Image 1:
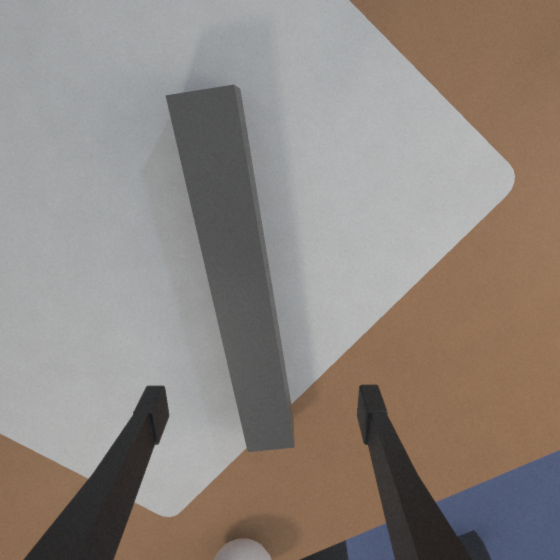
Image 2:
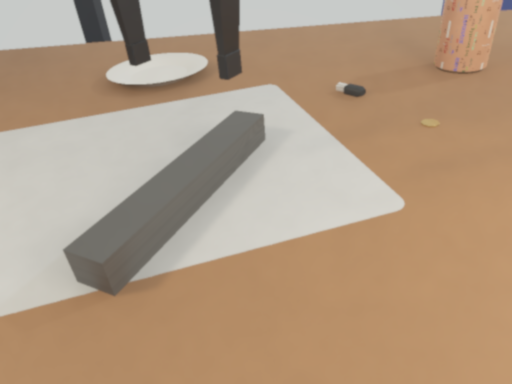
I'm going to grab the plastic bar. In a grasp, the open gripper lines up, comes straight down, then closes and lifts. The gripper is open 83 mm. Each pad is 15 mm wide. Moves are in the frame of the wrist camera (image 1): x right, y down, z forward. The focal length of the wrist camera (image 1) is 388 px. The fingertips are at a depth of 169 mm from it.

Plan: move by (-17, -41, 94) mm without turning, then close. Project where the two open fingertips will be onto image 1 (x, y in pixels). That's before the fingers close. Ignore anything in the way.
(182, 297) and (304, 296)

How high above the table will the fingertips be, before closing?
20 mm

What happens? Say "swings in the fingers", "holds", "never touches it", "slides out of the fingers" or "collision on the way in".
holds

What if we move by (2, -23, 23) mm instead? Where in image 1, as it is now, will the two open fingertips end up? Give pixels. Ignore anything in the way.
(185, 340) and (353, 339)

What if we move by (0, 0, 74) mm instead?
(202, 364) and (333, 363)

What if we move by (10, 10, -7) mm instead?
(187, 429) and (385, 428)

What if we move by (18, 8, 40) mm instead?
(222, 393) and (375, 392)
